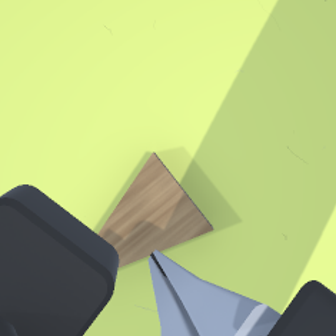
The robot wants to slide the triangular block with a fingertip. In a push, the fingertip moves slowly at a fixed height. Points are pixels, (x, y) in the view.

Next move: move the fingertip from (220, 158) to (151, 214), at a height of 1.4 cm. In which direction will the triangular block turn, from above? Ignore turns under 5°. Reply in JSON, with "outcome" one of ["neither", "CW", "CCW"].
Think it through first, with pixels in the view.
In the view, it goes mostly left.
The center of mass is at (143, 222).
The push's line passes through the center of mass.
Pushing left, through the center of mass, slides it with almost no turn.
Answer: {"outcome": "neither"}
